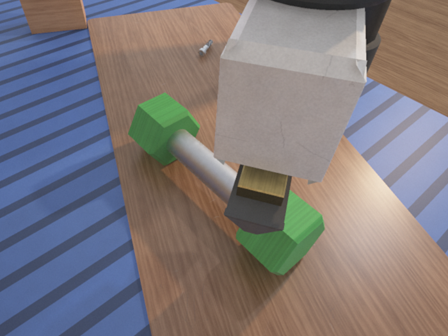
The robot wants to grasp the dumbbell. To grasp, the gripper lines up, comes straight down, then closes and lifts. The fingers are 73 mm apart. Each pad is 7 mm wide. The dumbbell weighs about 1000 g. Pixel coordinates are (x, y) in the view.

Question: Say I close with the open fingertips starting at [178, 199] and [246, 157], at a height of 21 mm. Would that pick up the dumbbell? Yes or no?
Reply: Yes
